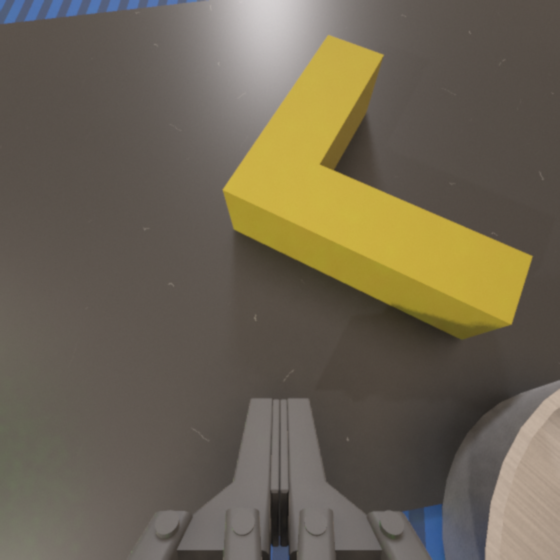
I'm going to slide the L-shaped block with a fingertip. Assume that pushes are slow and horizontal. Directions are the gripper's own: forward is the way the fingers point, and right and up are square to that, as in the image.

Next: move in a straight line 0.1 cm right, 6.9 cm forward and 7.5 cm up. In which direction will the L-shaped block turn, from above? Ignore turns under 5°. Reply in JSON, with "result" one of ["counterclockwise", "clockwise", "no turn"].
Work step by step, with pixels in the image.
The push goes from [280, 424] to [282, 157].
In the image, it goes mostly up.
The center of mass is at [344, 192]. Projected to the push's height, it's at [349, 177].
The push's line passes left of the center of mass.
Pushing up, left of the center of mass, turns it clockwise.
Answer: {"result": "clockwise"}

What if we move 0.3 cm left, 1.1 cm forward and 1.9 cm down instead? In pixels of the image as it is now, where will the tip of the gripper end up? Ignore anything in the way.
[271, 438]

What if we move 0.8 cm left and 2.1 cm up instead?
[252, 371]
